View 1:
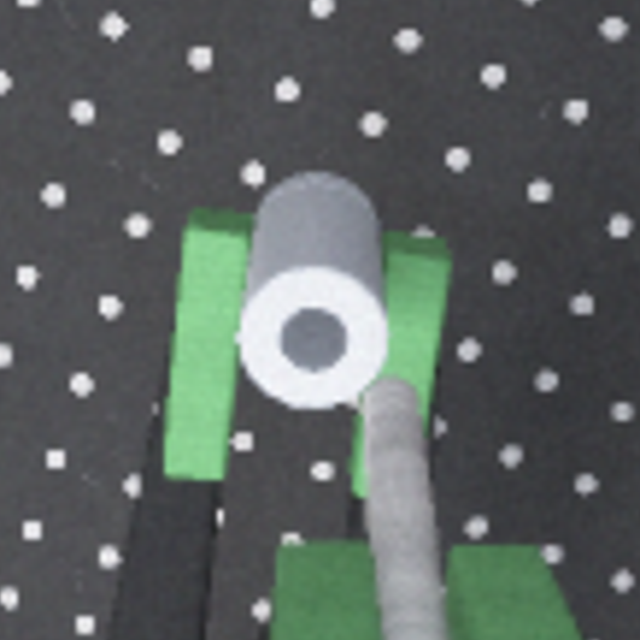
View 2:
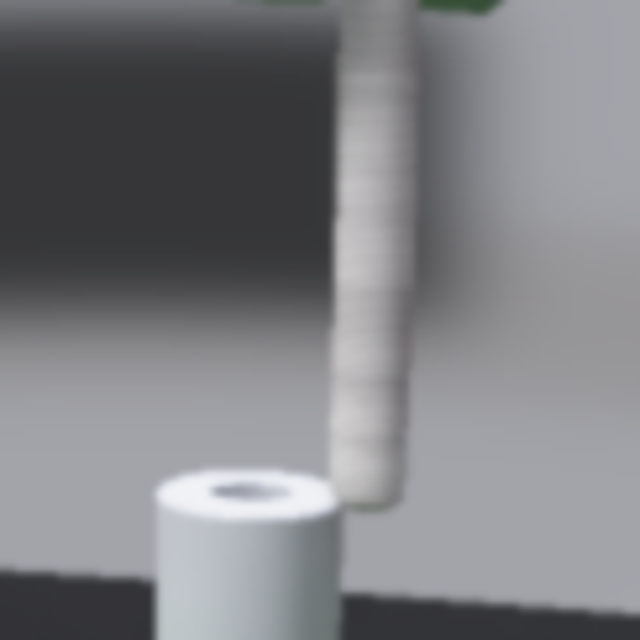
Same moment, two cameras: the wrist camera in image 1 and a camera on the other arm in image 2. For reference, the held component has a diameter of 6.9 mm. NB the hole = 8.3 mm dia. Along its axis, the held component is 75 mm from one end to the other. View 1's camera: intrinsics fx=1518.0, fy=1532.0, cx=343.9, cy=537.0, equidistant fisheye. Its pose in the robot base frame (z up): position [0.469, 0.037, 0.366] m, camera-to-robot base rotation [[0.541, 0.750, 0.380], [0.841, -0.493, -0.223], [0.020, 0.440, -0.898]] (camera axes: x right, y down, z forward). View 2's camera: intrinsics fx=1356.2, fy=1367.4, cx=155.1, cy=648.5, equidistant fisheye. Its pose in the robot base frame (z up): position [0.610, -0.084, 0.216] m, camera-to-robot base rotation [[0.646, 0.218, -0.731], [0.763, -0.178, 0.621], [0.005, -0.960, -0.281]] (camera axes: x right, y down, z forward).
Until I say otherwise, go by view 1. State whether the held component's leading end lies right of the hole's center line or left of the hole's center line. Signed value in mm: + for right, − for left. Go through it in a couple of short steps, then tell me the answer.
Leading end at (390, 399), hole at (313, 340)
Gap along the axis ≈ 0.2 mm
Pushed straight in, it lands at (390, 398)
Its miss has a component of 74.1 px right
Scale that way ≈ 8.33 px/mm
Offset = 74.1 / 8.33 = 8.9 mm
Answer: 8.9

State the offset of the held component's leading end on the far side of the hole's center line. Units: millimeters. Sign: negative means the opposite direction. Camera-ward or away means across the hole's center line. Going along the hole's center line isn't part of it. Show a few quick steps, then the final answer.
View 1: leading end at (390, 399), hole at (313, 340)
View 2: leading end at (366, 507), hole at (251, 491)
Let g be the gap along the axis, d the offset away from view 1's camera, and s the offset to the right in view 1
s ≈ 8.9 mm
In view 1 it looks 6.9 mm out along the axis: 0.38 g + 0.92 d - 0.06 s = 6.9
In view 2 it looks -1.1 mm out along the axis: 0.97 g - 0.22 d + 0.05 s = -1.1
Solving: g = 0.2 mm, d = 8.0 mm
Answer: 8.0

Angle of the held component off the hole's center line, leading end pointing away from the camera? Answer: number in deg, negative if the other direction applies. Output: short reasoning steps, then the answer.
If it were straight, the held component would be seen about 24° from end-on
It's seen about 24° from end-on
Its rear end leans 24 - 24 = 0°
Answer: 0

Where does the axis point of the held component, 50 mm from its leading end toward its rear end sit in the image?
(410, 624)

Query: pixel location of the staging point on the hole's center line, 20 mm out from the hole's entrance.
(312, 410)

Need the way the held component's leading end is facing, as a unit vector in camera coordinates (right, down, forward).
[-0.01, -0.49, 0.87]

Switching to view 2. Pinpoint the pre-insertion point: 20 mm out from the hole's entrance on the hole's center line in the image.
(255, 280)

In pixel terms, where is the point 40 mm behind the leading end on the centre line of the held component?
(379, 61)

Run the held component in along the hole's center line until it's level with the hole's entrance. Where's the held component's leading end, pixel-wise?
(366, 508)
